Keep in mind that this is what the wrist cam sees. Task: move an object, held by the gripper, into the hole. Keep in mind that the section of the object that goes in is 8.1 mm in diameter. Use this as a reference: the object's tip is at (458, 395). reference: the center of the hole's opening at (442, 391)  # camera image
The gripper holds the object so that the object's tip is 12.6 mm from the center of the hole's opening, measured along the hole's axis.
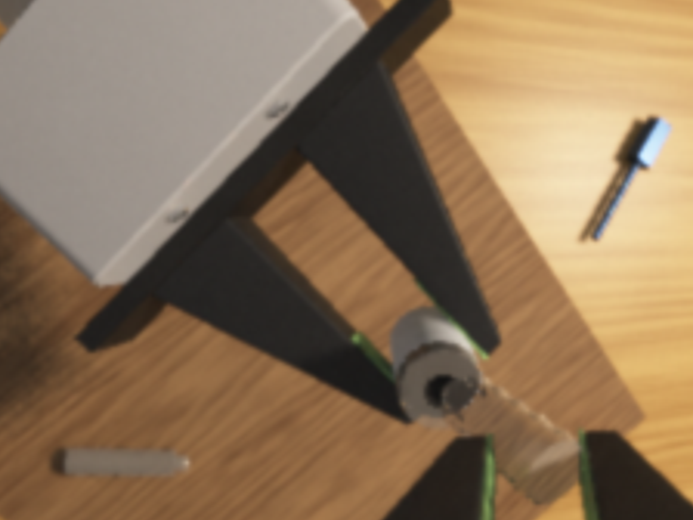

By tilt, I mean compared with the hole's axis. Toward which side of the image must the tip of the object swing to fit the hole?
Right
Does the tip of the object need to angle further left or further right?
Further right
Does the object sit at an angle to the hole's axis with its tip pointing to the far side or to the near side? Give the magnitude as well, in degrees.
6 deg to the far side
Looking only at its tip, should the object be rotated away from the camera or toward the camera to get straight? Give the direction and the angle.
Toward the camera, 6°
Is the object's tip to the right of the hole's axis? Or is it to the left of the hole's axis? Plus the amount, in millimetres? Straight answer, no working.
3.4 mm right
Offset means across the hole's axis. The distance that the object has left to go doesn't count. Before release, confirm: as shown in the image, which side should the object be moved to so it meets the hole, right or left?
Left
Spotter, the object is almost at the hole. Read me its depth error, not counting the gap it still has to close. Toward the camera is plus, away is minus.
+4.3 mm
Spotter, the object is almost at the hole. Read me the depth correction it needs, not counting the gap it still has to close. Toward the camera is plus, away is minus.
-4.3 mm
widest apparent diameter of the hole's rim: 37 px
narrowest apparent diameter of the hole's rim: 33 px
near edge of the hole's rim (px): (437, 375)
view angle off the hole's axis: 27 deg
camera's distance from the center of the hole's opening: 17.1 cm
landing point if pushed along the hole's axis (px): (450, 372)
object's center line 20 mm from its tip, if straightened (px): (473, 437)
